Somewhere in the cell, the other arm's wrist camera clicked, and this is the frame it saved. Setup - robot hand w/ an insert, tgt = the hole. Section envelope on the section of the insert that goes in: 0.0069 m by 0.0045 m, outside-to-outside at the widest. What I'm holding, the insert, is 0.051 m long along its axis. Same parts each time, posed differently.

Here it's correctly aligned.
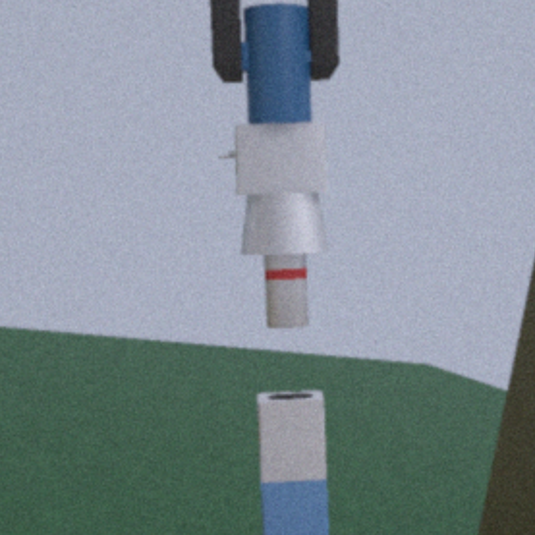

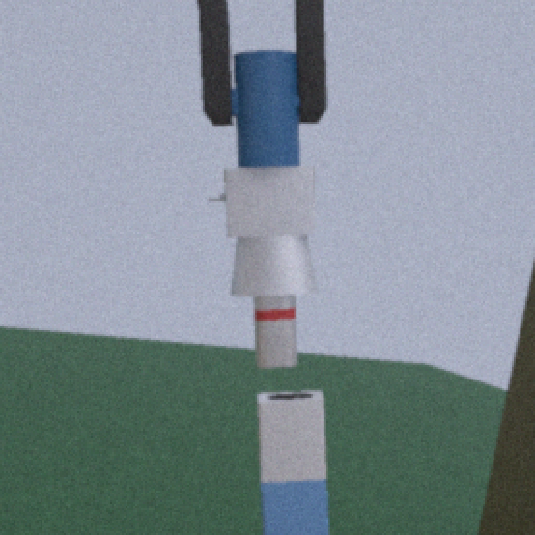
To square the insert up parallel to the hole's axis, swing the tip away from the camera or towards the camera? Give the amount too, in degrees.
0°
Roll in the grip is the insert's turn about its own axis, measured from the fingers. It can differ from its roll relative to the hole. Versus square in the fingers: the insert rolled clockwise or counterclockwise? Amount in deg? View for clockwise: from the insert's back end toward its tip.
0°
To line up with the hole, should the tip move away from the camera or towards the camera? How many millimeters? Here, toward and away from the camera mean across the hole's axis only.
3.1 mm towards
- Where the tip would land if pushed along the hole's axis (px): x=277, y=393

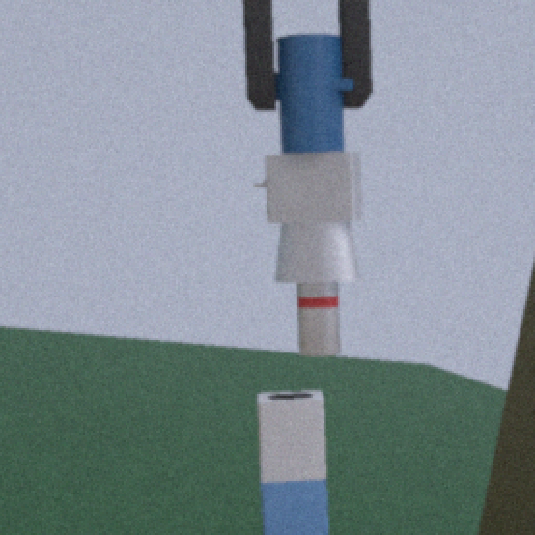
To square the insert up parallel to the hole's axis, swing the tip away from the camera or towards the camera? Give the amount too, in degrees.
0°
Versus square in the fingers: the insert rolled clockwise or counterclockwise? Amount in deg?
17° clockwise
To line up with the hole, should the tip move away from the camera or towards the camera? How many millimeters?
0.2 mm towards
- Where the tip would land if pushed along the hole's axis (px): x=321, y=394

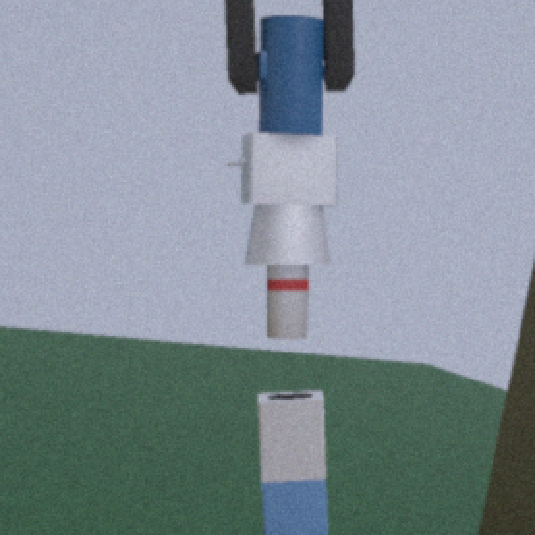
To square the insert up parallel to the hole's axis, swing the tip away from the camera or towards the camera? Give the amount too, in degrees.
1° away
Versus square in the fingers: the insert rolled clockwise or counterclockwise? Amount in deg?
15° counterclockwise
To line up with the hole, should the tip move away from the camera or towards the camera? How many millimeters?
0.1 mm away
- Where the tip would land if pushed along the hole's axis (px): x=289, y=396

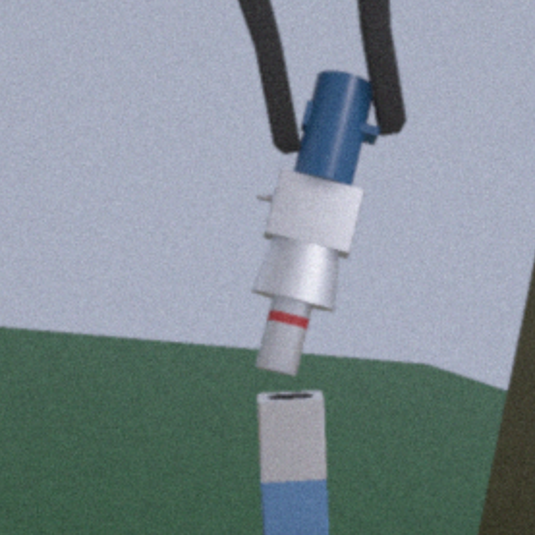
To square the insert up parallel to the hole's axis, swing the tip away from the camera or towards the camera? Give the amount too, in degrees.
13° away
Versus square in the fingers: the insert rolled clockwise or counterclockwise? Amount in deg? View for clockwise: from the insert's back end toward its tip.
5° counterclockwise
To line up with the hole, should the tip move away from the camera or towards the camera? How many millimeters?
1.0 mm towards
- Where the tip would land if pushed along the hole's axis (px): x=276, y=396

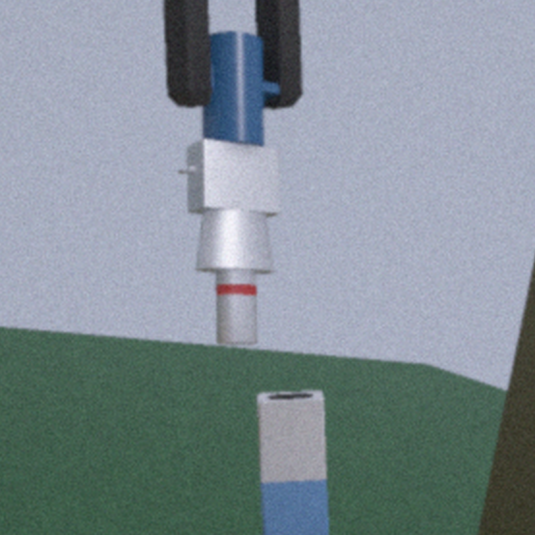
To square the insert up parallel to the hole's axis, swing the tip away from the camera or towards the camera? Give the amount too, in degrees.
11° away
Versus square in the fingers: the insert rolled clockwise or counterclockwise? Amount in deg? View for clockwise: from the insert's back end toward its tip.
1° counterclockwise
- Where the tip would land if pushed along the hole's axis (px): x=239, y=398

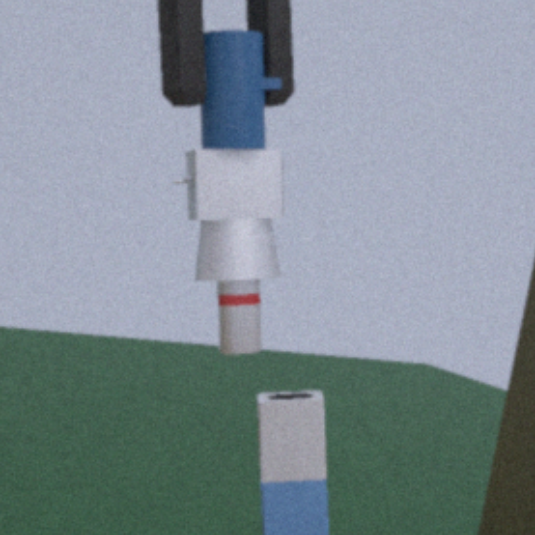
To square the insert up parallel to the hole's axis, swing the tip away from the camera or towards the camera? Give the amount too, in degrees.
1° away
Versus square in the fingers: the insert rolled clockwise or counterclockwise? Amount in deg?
10° clockwise
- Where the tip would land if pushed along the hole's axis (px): x=242, y=398

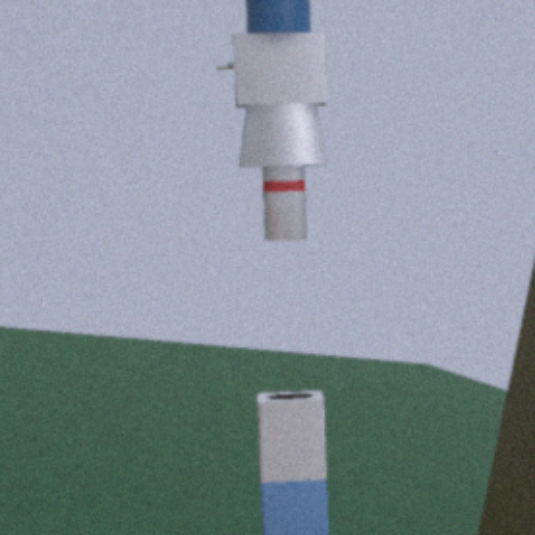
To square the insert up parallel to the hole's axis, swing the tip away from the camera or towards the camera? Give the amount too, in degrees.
0°
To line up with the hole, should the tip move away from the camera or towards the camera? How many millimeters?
0.1 mm away
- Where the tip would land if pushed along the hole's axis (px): x=291, y=396
